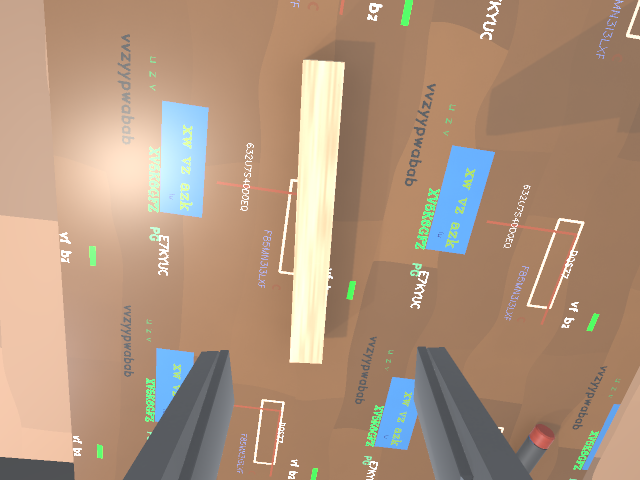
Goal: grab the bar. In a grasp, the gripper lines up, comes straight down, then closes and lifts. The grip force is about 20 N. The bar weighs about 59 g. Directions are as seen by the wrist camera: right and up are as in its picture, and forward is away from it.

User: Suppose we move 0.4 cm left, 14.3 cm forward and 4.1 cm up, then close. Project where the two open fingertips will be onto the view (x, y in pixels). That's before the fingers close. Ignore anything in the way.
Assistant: (272, 230) and (356, 228)

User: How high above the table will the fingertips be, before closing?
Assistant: 1.9 cm

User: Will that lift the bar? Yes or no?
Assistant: Yes
